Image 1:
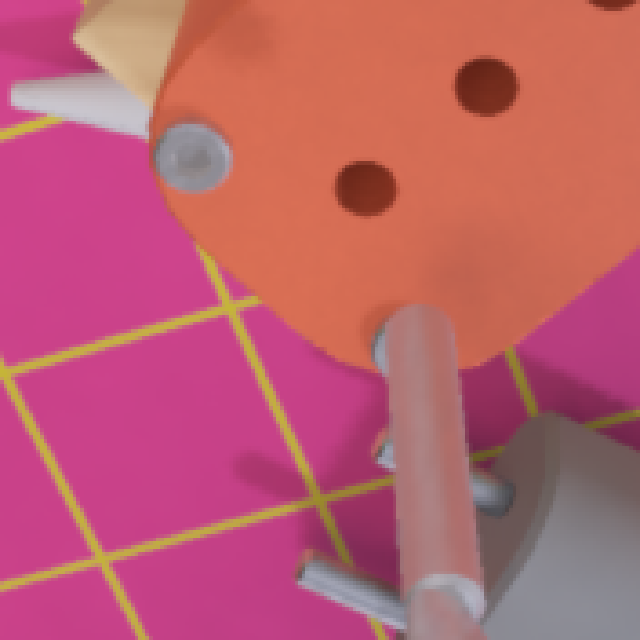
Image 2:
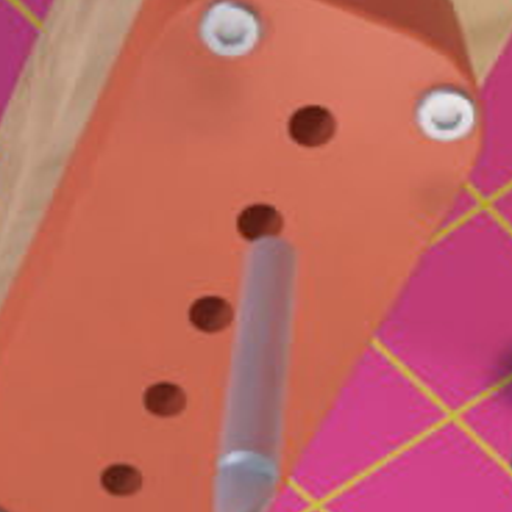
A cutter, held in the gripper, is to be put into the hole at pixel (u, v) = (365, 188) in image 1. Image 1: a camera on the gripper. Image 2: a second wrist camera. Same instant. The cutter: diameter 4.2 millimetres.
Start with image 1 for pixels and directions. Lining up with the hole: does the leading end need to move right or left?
Left
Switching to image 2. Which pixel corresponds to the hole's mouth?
(312, 126)
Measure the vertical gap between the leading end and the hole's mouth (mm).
18 mm
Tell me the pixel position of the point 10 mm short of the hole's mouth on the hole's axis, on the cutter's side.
(317, 184)
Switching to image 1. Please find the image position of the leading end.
(418, 329)
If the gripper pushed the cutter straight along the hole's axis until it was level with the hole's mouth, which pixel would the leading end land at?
(429, 187)
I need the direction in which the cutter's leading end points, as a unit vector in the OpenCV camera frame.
[-0.07, -0.49, 0.87]
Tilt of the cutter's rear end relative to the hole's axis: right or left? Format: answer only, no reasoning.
Right
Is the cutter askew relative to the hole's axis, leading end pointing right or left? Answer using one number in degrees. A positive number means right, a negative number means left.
-5
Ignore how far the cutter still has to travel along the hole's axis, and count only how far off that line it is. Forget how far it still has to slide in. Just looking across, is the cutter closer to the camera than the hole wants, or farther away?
closer
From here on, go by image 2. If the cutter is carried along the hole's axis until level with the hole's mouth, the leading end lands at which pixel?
(267, 144)
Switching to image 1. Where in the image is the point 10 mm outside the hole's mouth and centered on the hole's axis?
(355, 264)
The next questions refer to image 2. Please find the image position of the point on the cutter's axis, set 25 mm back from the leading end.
(248, 465)
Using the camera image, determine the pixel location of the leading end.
(271, 254)
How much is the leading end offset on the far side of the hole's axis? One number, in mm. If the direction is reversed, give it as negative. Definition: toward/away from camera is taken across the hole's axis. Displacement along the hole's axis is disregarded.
2
